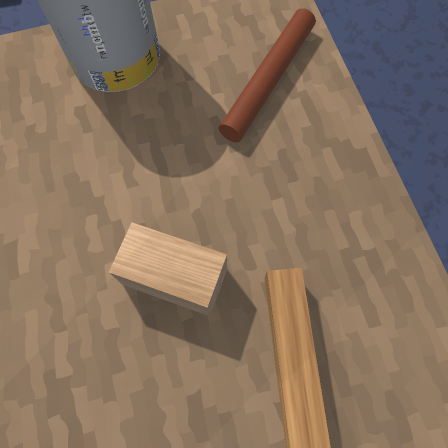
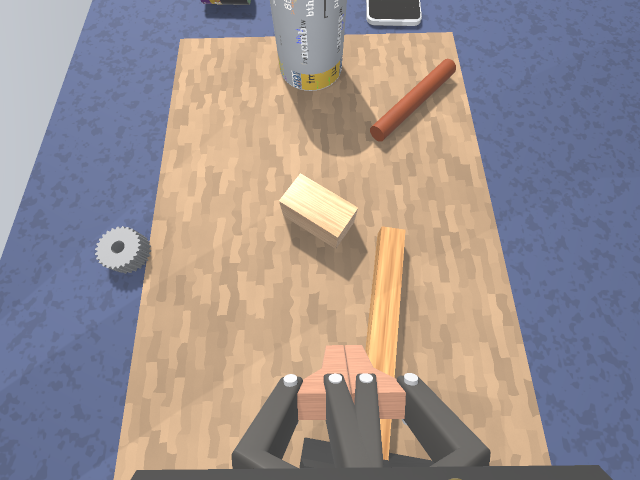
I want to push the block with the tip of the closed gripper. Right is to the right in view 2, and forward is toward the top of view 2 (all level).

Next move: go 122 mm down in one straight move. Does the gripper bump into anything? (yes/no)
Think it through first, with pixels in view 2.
Path of the gripper's tip: (344, 355) to (332, 349)
Height above the table: 148 mm to 26 mm
Nothing is in the way.
Answer: no
